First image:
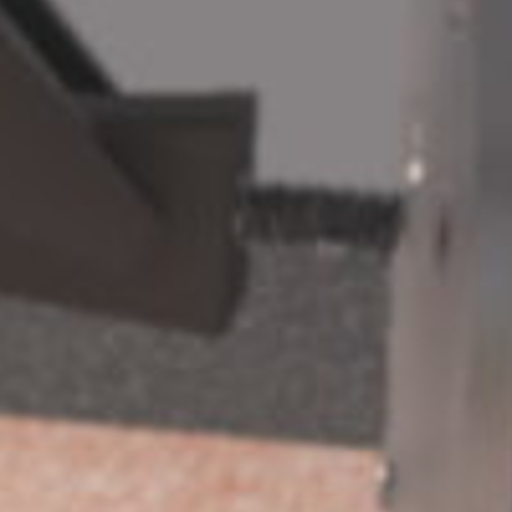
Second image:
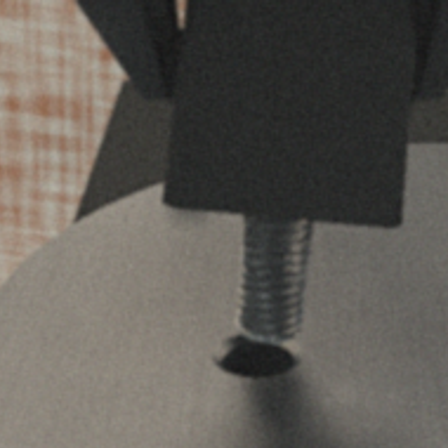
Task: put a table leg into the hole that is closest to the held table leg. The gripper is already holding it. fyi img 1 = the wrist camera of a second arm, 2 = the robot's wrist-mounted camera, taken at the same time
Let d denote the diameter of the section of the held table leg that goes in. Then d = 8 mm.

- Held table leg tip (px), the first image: (408, 223)
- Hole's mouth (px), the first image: (443, 231)
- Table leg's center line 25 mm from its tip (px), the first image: (182, 206)
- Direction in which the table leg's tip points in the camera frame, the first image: [0.99, 0.07, -0.11]
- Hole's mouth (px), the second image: (257, 354)
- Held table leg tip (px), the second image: (268, 327)
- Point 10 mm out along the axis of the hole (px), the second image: (253, 276)
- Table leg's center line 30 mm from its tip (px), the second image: (294, 57)
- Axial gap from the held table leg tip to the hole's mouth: 3.7 mm
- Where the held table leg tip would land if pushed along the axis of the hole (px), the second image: (269, 355)
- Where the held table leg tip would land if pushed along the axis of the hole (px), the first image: (442, 225)
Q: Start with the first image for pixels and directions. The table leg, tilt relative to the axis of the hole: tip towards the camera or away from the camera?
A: Towards
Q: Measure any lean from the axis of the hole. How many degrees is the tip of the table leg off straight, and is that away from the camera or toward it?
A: 7°, toward the camera
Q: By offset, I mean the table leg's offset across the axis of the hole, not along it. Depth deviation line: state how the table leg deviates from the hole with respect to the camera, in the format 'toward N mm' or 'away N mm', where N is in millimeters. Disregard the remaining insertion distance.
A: away 1.3 mm
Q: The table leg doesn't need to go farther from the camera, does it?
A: No, it doesn't.
